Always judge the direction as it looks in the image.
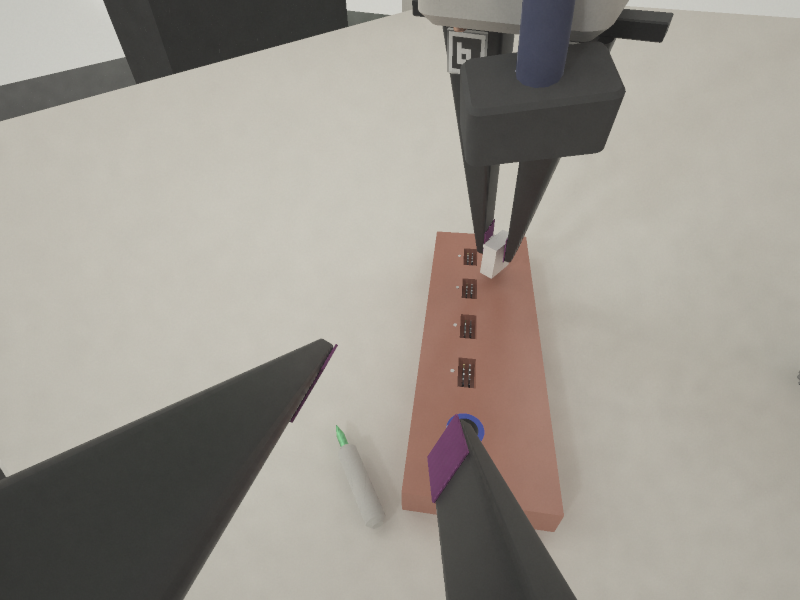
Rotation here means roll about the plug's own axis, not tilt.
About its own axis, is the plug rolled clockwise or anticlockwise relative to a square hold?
clockwise
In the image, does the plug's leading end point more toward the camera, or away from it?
away
